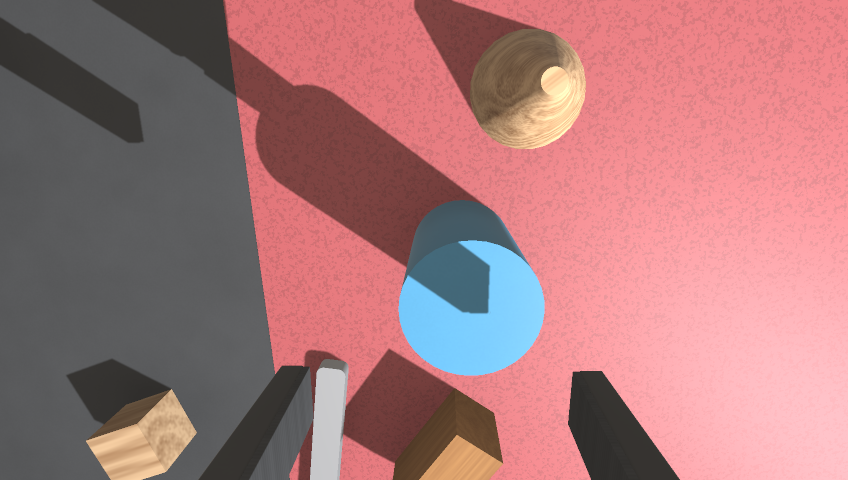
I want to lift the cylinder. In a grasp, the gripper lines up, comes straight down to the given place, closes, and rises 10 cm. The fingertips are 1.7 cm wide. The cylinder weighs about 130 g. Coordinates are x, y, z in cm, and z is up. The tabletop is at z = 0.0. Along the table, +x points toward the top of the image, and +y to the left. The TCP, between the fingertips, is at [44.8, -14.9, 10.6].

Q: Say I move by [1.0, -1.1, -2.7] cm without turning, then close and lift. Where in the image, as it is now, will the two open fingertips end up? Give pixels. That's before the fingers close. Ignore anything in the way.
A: [364, 318] and [582, 322]

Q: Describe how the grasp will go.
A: The fingers miss it, and close on air.

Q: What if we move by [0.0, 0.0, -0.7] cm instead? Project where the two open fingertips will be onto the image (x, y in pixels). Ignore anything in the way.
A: [318, 378] and [563, 383]

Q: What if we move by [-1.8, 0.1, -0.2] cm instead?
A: [315, 442] and [559, 447]
